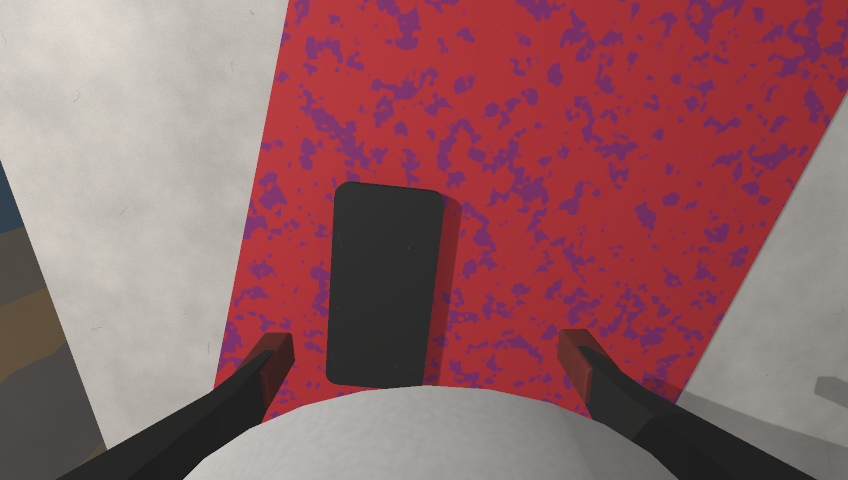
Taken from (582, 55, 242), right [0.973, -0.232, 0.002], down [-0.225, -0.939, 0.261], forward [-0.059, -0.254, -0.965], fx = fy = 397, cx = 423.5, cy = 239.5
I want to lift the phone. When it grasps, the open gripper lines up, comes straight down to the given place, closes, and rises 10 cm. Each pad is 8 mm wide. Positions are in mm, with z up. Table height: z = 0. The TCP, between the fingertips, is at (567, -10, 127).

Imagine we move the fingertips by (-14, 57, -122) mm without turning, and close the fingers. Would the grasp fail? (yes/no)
yes

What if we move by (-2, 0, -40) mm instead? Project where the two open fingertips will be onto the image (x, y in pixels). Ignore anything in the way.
(320, 298) and (522, 296)

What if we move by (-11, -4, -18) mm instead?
(282, 337) and (512, 334)

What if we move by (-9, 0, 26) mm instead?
(230, 406) and (556, 402)
